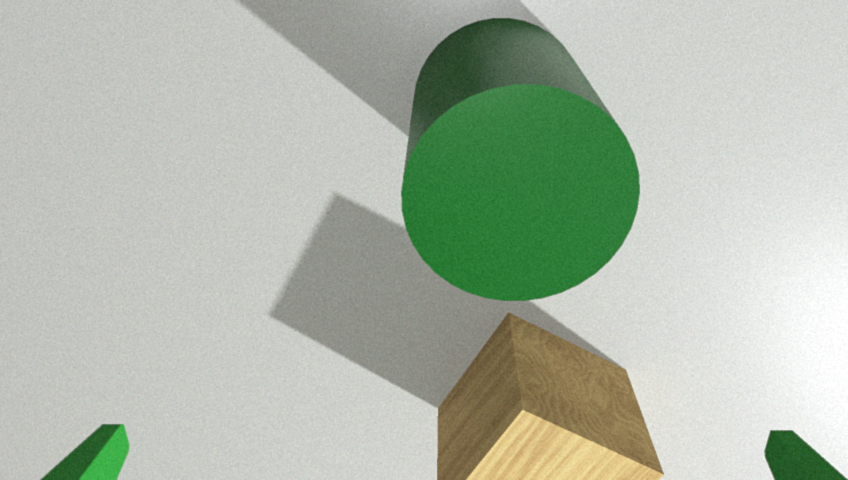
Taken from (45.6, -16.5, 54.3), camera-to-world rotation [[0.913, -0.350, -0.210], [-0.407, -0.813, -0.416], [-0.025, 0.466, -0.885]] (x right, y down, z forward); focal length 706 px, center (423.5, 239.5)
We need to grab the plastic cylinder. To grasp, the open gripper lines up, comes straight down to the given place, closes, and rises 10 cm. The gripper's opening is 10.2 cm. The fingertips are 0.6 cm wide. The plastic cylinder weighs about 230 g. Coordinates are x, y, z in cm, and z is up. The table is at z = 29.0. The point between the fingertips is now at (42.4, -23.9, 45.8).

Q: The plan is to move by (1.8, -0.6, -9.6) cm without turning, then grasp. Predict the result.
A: It's held firmly, and lifts cleanly.
